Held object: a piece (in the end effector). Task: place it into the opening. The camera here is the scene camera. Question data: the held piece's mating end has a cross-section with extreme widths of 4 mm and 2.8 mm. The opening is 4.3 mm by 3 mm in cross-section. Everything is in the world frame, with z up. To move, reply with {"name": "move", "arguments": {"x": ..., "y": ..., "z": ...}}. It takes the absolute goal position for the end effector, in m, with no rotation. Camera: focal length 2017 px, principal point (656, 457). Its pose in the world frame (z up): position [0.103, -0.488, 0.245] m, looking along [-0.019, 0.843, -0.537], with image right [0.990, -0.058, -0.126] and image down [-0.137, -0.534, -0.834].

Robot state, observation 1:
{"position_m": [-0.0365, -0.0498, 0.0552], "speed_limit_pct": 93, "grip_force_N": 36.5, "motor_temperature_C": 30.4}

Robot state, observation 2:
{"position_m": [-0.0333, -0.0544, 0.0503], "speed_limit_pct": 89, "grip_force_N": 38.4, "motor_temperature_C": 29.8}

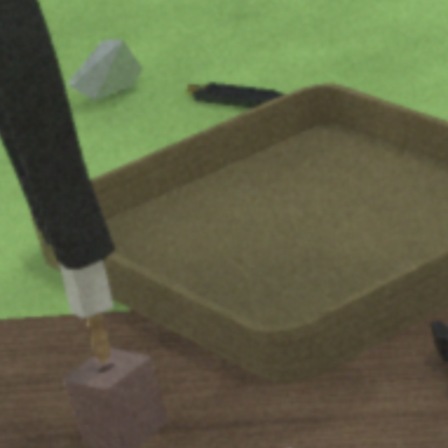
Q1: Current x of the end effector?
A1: -0.0333
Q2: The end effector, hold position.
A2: {"name": "move", "arguments": {"x": -0.0333, "y": -0.0544, "z": 0.0503}}
